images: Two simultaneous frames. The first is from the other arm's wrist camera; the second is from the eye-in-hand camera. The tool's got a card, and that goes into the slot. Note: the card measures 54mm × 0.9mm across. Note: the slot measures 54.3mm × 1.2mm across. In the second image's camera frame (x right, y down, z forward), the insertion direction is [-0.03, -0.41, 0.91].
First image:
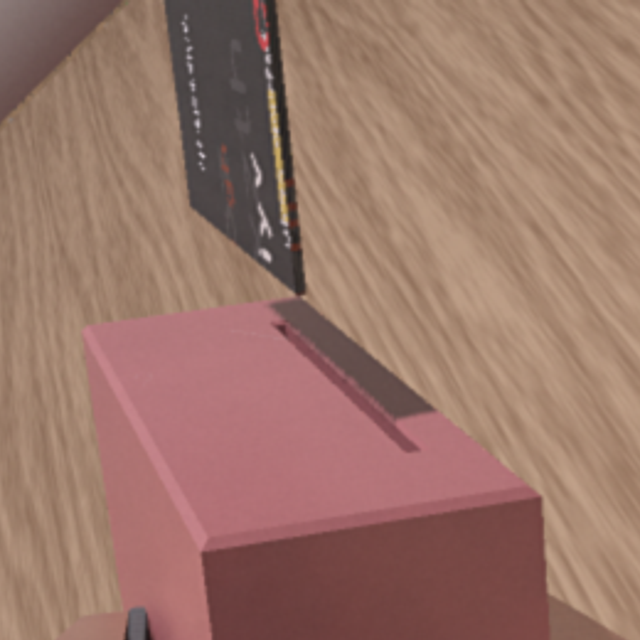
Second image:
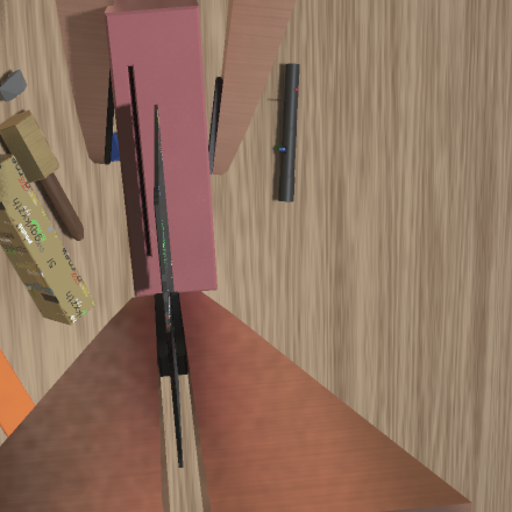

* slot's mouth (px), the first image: (338, 376)
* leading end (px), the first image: (240, 246)
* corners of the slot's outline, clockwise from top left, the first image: (275, 324), (287, 322), (421, 445), (405, 447)
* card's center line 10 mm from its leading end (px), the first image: (227, 133)
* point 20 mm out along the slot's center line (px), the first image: (316, 150)
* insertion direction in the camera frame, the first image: [0.09, 0.92, 0.38]
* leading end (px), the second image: (164, 204)
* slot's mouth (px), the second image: (139, 165)
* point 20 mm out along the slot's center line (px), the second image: (138, 186)
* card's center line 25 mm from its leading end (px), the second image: (165, 234)
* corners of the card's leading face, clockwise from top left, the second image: (154, 109), (158, 109), (174, 290), (171, 290)
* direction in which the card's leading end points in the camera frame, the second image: [-0.03, -0.41, 0.91]
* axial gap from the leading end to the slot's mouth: 11 mm
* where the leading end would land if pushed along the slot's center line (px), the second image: (164, 192)
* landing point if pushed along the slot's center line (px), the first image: (254, 367)
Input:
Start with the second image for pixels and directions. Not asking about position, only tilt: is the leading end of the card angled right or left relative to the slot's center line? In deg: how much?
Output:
0°
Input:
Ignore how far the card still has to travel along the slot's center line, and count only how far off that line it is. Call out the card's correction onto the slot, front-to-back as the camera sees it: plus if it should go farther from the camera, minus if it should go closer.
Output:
-7 mm
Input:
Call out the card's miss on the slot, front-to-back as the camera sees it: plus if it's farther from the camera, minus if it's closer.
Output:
+7 mm
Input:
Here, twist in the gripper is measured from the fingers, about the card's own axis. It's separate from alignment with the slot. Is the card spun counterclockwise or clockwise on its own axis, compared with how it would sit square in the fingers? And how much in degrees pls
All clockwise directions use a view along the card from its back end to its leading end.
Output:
0°
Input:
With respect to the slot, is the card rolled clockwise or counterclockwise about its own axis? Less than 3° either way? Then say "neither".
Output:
neither
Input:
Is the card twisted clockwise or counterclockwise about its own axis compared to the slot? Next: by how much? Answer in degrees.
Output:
0°
